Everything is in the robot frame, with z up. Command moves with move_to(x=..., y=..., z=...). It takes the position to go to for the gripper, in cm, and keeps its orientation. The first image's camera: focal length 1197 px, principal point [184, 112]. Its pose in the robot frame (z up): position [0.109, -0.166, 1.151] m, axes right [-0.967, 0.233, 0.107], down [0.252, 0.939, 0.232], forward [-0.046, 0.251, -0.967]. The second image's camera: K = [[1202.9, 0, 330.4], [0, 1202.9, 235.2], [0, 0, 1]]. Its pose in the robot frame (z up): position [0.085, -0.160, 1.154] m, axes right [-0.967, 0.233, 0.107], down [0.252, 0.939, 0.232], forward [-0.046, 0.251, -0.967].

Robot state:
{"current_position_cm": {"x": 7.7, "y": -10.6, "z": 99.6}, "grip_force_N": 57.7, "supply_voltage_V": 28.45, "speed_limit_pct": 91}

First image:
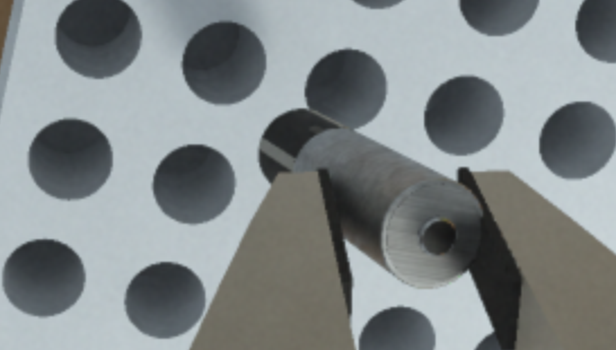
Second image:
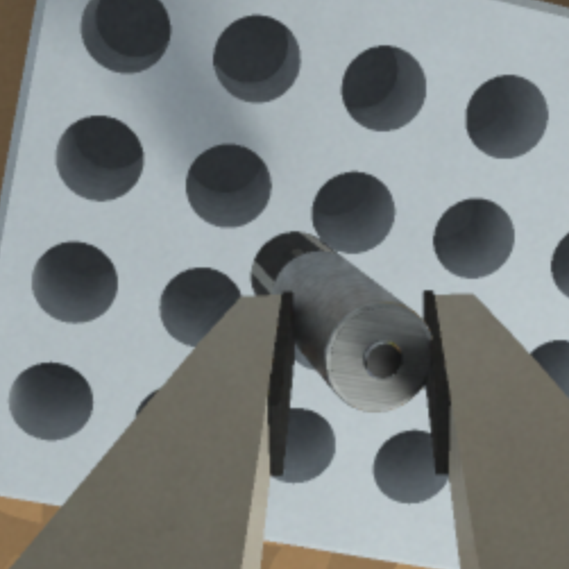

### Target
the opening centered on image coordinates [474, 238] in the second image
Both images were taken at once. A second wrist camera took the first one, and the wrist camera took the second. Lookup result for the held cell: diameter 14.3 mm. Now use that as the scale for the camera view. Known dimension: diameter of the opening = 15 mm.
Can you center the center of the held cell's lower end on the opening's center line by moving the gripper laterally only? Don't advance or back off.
move_to(x=4.4, y=-9.9, z=99.6)

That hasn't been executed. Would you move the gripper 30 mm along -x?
move_to(x=4.7, y=-10.6, z=99.6)
